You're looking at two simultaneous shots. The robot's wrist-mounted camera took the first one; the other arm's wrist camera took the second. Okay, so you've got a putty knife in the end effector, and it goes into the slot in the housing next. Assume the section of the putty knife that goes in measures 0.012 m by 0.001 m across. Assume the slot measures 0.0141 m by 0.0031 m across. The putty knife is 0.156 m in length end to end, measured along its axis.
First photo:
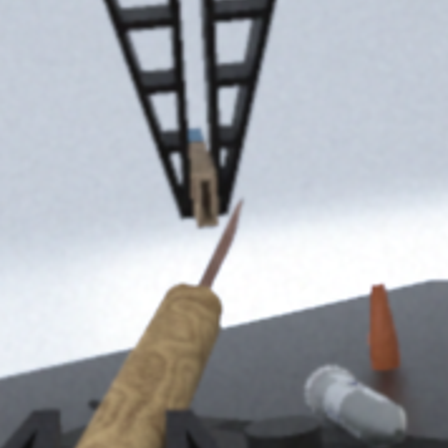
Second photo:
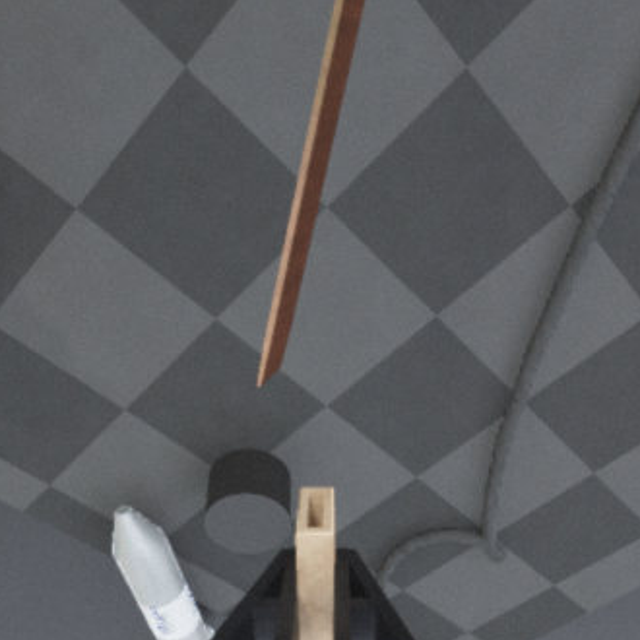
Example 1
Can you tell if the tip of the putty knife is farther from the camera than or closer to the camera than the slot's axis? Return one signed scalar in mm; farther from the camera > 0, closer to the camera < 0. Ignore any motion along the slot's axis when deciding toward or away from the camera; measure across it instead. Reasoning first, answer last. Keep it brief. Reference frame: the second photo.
The second photo: tip at (269, 376), slot at (315, 508)
The first photo: tip at (238, 216), slot at (206, 201)
Let g be the gap along the axis, d the offset away from the second photo's camera, and s the offset to the right in the second photo
s ≈ -7.7 mm
In the second photo it looks 23.1 mm out along the axis: 0.87 g + 0.5 d + 0.01 s = 23.1
In the first photo it looks 6.8 mm out along the axis: 0.29 g + 0.95 d - 0.12 s = 6.8
Solving: g = 28.0 mm, d = -2.4 mm
So: -2.4
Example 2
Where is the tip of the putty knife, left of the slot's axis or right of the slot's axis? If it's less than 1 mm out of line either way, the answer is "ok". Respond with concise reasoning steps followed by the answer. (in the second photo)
Tip at (269, 376), slot at (315, 508)
Gap along the axis ≈ 28.2 mm
Pushed straight in, it lands at (276, 516)
Its miss has a component of 39.5 px left
Scale that way ≈ 5.12 px/mm
Offset = 39.5 / 5.12 = 7.7 mm
So: Left
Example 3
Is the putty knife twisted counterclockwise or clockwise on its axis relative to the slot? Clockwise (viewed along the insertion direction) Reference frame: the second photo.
Clockwise
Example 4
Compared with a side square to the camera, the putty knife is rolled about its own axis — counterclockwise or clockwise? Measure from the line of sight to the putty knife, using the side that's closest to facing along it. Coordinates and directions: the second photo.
Clockwise
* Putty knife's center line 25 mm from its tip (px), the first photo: (225, 244)
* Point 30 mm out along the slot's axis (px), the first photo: (214, 229)
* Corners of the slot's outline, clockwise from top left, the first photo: (200, 180), (209, 179), (212, 221), (203, 222)
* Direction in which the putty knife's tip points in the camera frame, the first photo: [0.23, -0.44, 0.87]
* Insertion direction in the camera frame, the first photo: [-0.02, -0.43, 0.90]
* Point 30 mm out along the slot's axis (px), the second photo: (312, 361)
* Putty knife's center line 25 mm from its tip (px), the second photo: (301, 229)
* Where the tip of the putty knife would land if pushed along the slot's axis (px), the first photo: (229, 190)
